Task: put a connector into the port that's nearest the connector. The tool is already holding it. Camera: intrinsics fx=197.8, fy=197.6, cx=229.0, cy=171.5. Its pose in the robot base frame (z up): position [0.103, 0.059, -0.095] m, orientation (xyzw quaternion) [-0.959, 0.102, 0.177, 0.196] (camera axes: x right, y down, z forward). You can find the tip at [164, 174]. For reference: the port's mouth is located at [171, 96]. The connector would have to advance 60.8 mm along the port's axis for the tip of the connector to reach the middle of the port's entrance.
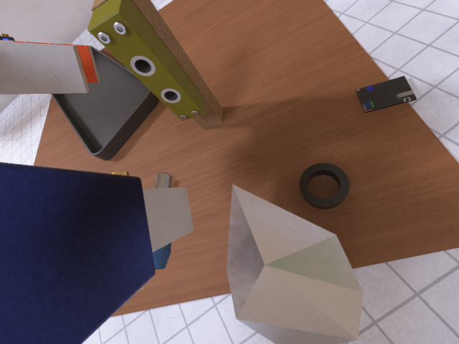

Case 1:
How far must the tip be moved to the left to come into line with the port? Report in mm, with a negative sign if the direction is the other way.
-2
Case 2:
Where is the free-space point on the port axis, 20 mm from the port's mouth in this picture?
[169, 119]
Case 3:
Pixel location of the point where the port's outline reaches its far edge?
[170, 100]
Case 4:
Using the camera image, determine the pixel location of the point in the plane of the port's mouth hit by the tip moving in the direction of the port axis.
[168, 93]
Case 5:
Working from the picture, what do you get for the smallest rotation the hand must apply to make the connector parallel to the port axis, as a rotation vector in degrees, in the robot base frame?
[0, 0, 2]
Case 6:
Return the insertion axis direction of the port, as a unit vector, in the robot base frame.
[0.05, 1.00, 0.00]
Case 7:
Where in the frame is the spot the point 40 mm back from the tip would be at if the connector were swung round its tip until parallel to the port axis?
[159, 250]
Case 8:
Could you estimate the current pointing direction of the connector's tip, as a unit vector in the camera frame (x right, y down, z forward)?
[-0.05, -0.92, 0.39]
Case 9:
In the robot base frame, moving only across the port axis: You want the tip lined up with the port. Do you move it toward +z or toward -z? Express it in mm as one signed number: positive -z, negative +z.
+3
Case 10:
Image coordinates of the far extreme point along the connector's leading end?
[163, 176]
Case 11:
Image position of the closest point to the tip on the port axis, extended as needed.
[167, 176]
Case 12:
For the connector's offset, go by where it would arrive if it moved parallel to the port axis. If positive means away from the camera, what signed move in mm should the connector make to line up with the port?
+2 mm
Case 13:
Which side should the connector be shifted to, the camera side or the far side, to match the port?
The far side, 2 mm.
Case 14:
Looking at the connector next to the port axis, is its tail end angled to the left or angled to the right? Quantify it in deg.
left, 1°
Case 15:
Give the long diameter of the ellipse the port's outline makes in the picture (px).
14 px
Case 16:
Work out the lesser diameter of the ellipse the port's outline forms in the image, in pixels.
9 px
